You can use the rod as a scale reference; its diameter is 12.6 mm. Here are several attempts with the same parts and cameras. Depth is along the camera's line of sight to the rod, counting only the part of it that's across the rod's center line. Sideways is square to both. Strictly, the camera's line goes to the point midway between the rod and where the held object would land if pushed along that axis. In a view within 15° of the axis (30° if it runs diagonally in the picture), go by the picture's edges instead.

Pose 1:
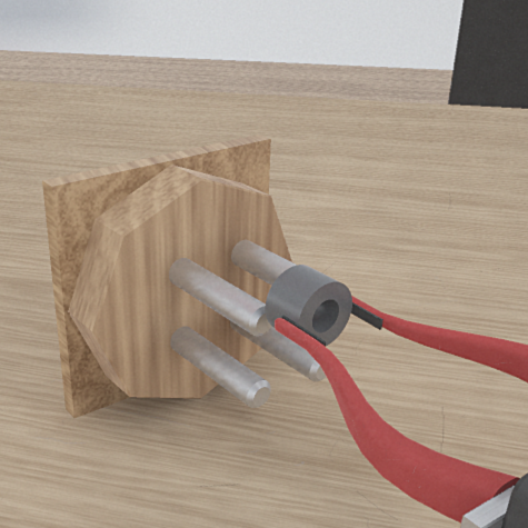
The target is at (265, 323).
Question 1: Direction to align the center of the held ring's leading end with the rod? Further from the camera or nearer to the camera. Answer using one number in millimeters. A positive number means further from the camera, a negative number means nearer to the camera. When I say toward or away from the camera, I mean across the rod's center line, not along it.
-0.6
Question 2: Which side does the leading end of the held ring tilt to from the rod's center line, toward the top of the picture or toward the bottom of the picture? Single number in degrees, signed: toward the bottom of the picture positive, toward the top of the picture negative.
0.0
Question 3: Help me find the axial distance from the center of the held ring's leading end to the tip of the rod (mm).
4.5

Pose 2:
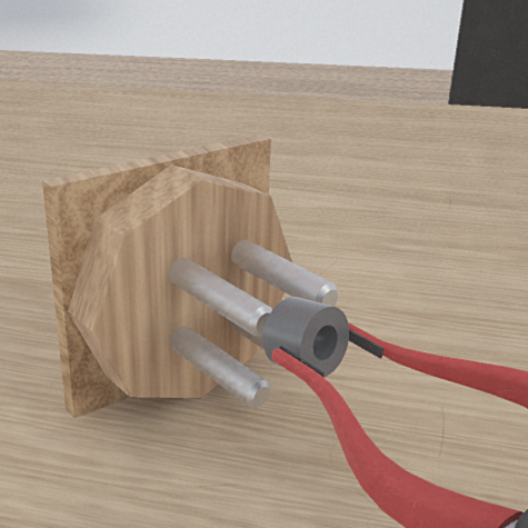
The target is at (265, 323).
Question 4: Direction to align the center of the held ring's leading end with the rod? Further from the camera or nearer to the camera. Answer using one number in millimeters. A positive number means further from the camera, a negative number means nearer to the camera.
-1.3
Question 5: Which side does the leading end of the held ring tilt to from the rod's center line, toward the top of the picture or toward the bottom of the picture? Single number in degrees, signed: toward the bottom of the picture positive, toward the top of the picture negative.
10.8
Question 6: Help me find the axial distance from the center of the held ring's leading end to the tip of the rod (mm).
10.6

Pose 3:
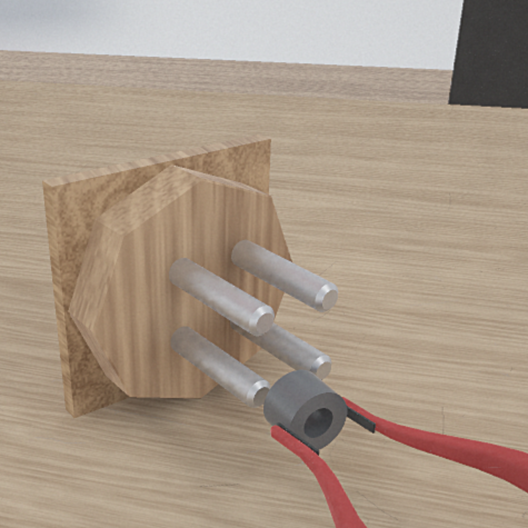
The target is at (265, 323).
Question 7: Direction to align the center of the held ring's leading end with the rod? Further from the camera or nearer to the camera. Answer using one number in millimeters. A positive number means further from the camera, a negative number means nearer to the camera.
-25.8
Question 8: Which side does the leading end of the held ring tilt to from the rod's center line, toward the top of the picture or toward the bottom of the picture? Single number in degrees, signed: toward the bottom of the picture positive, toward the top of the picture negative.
-5.1
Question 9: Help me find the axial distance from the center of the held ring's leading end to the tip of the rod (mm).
10.8

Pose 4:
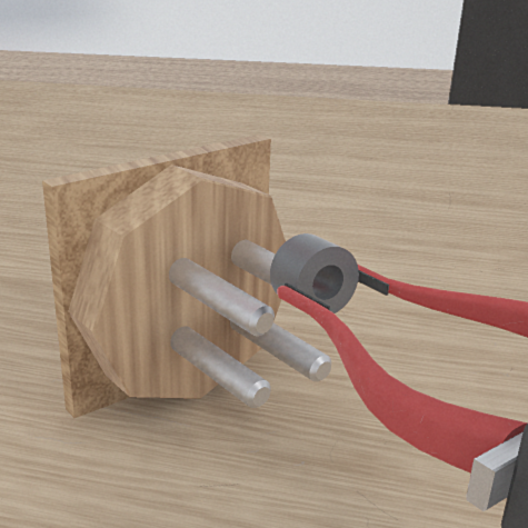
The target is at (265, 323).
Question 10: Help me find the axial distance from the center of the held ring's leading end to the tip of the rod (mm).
2.8

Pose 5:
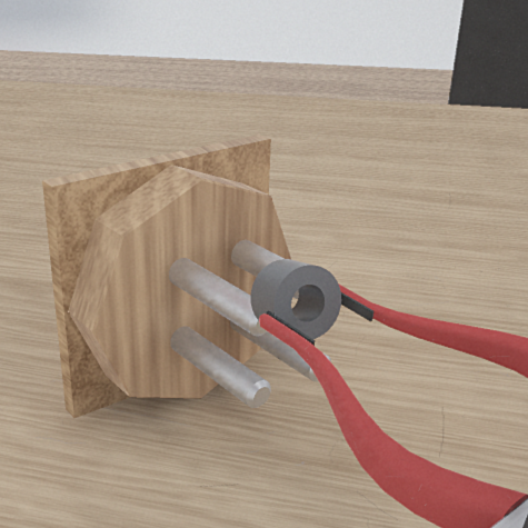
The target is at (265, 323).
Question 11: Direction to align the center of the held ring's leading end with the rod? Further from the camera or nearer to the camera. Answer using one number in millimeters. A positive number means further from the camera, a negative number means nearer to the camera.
9.4
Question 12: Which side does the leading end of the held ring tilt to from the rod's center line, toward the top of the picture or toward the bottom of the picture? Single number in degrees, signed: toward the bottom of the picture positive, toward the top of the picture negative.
5.0
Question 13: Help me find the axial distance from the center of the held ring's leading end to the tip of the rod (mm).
9.0
